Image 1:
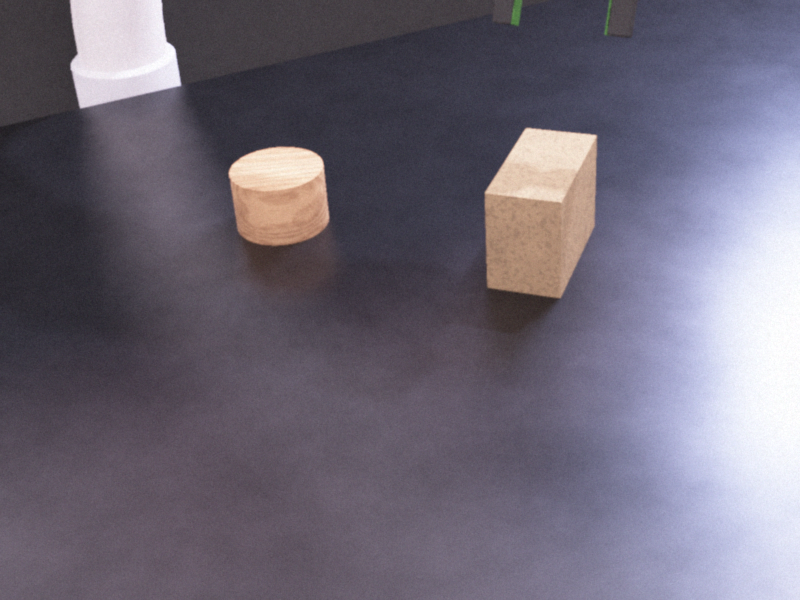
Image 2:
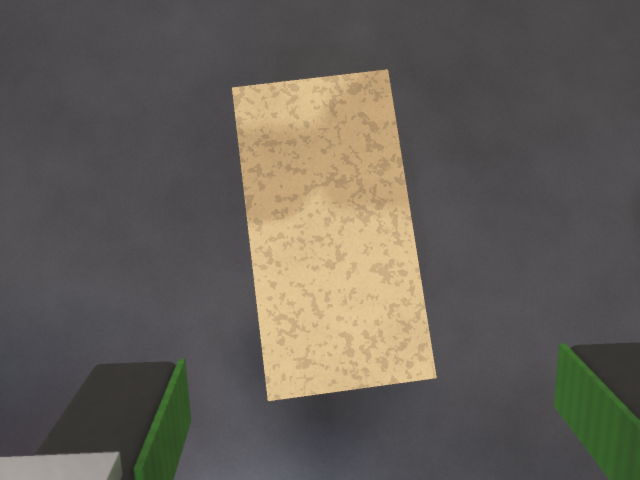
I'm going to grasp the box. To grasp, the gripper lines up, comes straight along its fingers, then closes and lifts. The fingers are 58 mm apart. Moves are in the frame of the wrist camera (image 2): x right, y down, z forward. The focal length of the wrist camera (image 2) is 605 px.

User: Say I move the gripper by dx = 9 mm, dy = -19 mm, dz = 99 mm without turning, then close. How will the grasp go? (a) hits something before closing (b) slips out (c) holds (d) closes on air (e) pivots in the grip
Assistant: a

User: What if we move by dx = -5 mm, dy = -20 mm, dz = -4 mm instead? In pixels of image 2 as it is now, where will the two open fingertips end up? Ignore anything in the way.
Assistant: [149, 264] and [535, 250]

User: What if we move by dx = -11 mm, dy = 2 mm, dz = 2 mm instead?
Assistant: [123, 402] and [485, 387]
